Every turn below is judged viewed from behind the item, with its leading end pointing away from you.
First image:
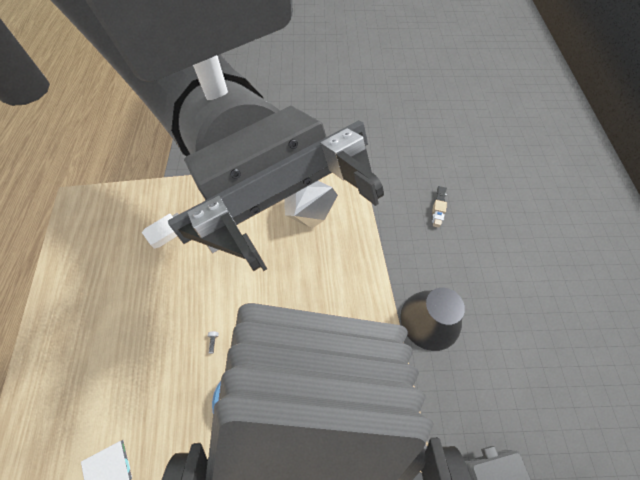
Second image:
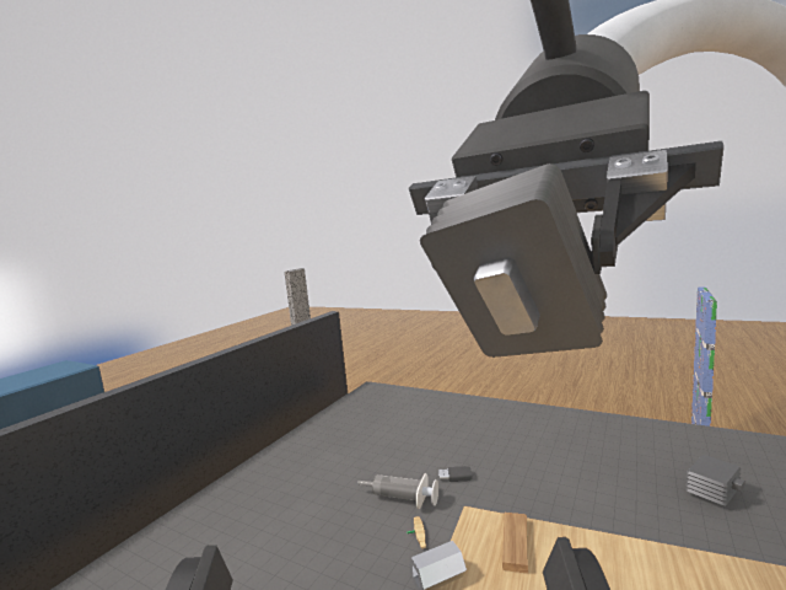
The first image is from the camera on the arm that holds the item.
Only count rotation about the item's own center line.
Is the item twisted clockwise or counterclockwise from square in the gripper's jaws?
Clockwise

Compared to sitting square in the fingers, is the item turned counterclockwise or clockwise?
Clockwise

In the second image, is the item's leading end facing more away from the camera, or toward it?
Toward
